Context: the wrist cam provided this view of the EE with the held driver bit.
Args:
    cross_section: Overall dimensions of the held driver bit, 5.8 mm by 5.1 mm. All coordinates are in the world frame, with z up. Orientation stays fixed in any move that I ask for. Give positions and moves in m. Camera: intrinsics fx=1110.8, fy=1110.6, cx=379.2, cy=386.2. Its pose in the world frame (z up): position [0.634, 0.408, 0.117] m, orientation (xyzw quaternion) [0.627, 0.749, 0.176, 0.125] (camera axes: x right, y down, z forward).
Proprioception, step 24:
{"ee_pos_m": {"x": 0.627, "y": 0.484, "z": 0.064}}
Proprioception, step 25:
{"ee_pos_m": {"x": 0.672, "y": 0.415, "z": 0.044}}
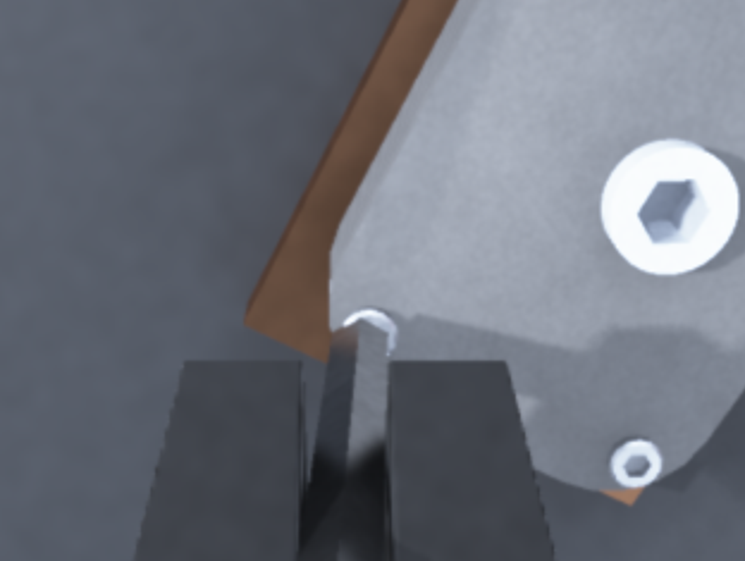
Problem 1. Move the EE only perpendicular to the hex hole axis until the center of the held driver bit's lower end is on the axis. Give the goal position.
{"x": 0.655, "y": 0.440, "z": 0.044}
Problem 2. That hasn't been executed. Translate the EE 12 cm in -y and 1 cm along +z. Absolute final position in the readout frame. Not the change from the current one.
{"x": 0.672, "y": 0.295, "z": 0.054}
